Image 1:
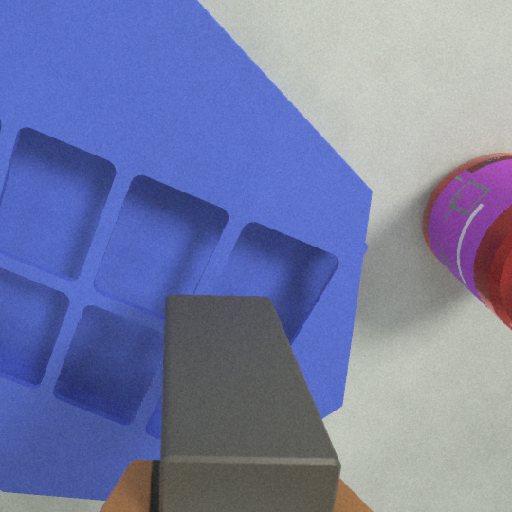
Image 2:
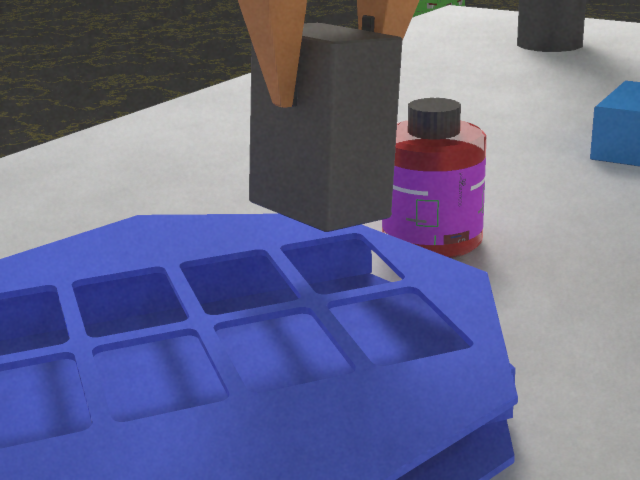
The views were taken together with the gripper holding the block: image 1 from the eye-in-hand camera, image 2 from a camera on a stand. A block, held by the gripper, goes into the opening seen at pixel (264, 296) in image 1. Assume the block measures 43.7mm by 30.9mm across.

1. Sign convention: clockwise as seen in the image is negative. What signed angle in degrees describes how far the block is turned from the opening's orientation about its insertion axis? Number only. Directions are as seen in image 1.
20
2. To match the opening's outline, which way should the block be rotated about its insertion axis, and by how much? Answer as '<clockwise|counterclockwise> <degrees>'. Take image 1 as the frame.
clockwise 20
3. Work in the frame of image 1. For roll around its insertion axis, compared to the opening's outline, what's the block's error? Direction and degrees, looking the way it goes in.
Counterclockwise 20°
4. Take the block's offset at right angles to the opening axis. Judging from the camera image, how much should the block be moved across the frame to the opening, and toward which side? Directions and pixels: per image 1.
17.0 mm toward the right
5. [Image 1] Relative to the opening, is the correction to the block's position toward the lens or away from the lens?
Toward the lens
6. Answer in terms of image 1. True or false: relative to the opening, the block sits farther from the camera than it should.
True
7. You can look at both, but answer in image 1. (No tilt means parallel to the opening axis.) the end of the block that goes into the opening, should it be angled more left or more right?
right
